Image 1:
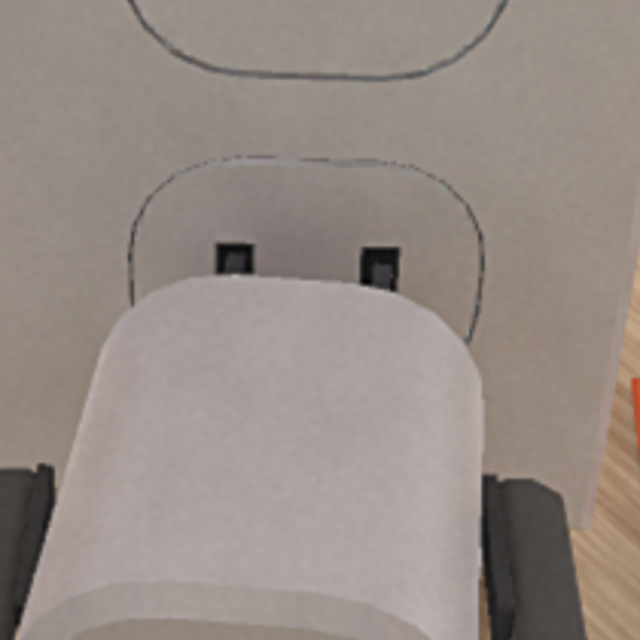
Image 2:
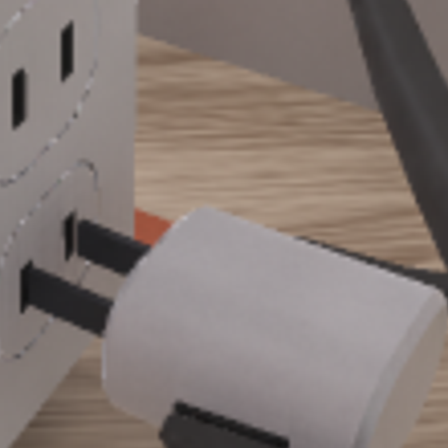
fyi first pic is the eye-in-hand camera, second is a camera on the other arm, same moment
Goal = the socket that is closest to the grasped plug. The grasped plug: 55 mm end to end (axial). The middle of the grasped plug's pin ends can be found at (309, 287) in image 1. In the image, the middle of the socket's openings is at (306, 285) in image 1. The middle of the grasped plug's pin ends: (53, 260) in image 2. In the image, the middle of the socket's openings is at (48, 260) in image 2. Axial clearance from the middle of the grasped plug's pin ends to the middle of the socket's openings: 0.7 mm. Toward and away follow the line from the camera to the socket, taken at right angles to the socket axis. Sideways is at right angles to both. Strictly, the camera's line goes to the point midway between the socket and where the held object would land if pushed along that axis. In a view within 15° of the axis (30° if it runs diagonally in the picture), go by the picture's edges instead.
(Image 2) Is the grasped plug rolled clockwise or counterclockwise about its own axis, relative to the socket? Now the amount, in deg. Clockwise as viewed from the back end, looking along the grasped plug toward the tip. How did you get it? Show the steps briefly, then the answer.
Across its tip, its midline runs from (25, 287) to (81, 234)
Matched to the socket, that would run from (25, 287) to (81, 234)
So it's rolled about 0°
Answer: 0°
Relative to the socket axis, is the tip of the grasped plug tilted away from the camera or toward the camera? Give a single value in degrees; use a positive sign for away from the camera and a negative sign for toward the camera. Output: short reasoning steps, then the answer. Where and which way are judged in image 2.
If it were straight, the grasped plug would be seen about 68° from end-on
It's seen about 64° from end-on
Its back end leans 68 - 64 = 4° toward the camera, so its tip points away from the camera
Answer: 4
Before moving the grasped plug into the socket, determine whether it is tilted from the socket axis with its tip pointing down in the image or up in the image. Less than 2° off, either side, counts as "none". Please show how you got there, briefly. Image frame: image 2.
Tip at (53, 260)
50 mm back along its center line: (372, 389)
If it were straight, that would be at (385, 367)
The difference has a component of 24.1 px down in the image
At about 7.56 px/mm, that's 24.1 / 7.56 = 3.2 mm
Its back end leans asin(3.2 / 50) = 4° that way, so its tip points up in the image
Answer: up
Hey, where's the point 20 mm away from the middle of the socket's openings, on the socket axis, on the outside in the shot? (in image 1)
(307, 422)
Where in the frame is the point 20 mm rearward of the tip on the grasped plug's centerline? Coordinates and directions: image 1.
(287, 425)
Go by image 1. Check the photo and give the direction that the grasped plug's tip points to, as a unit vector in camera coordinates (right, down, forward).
[0.07, -0.66, 0.75]
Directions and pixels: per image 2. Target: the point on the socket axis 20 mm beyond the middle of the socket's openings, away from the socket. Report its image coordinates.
(174, 303)
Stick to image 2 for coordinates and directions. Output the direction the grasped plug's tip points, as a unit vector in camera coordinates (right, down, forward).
[-0.84, -0.24, 0.49]
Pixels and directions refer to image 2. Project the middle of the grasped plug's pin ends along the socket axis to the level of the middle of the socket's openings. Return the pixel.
(49, 258)
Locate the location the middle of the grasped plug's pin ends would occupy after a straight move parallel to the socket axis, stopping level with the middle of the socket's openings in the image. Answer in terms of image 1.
(309, 283)
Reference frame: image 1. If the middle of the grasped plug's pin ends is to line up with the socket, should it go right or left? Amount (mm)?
left, 0.2 mm
